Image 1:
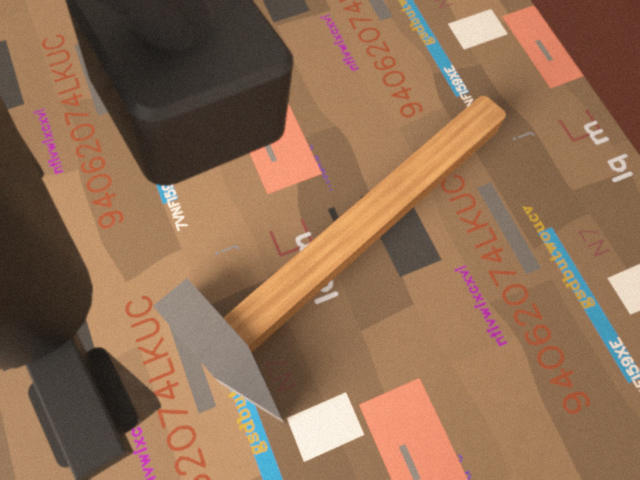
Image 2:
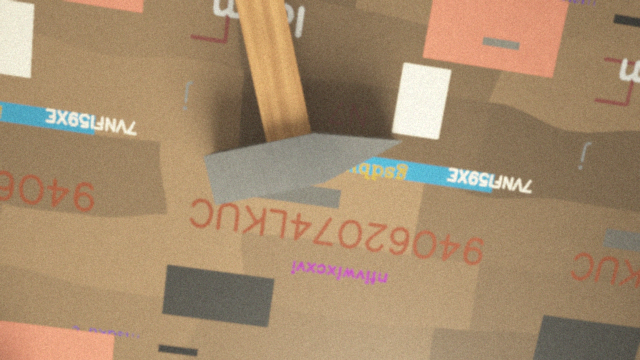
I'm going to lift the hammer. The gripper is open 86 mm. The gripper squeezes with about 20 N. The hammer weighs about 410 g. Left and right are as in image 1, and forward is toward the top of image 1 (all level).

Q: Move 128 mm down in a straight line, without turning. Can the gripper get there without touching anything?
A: Yes
